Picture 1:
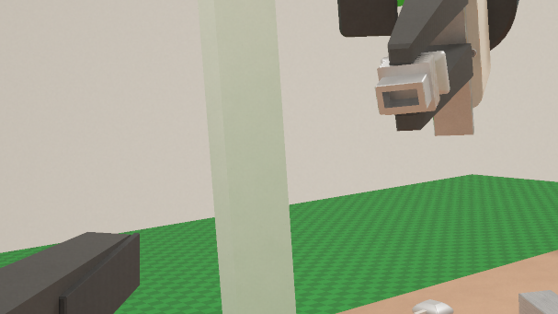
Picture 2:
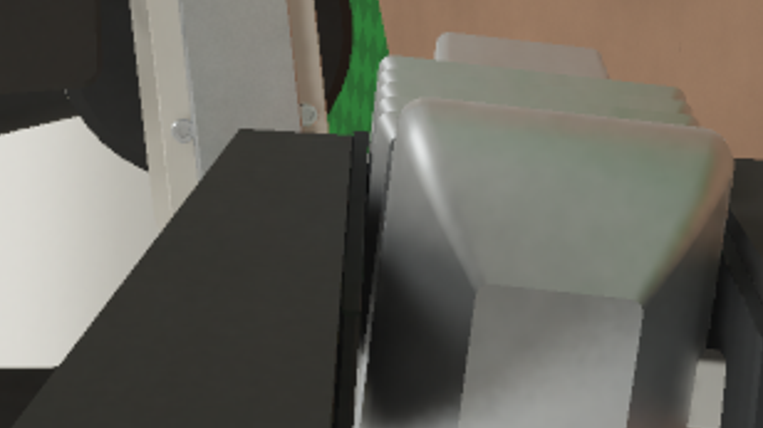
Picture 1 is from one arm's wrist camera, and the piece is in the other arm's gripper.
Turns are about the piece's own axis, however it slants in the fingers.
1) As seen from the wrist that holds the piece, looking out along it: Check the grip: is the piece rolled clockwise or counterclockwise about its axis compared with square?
clockwise
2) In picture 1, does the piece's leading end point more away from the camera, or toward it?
toward
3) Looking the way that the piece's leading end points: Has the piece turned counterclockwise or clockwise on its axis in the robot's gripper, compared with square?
clockwise
